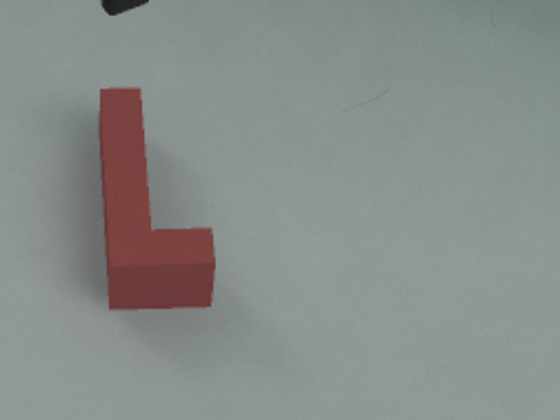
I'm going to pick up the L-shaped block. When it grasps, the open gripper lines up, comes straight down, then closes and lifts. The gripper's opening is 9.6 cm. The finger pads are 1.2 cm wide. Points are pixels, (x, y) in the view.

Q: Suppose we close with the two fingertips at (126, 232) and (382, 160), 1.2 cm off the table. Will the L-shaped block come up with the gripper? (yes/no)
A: no
